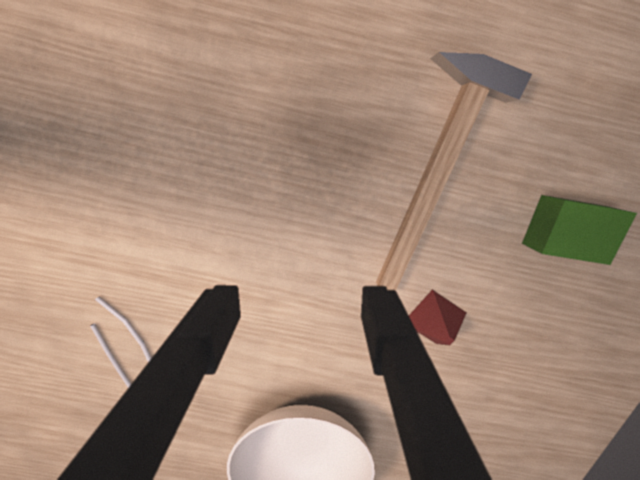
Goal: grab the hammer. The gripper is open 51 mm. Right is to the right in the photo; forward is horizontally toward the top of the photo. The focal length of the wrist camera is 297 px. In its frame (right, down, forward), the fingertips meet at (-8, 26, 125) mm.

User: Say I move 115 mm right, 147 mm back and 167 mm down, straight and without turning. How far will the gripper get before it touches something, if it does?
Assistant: About 210 mm
